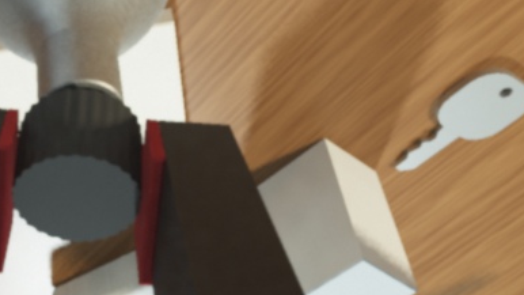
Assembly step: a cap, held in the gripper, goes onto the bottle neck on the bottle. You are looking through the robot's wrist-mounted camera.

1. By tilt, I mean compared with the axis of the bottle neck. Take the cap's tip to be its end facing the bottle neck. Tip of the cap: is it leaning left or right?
Right.
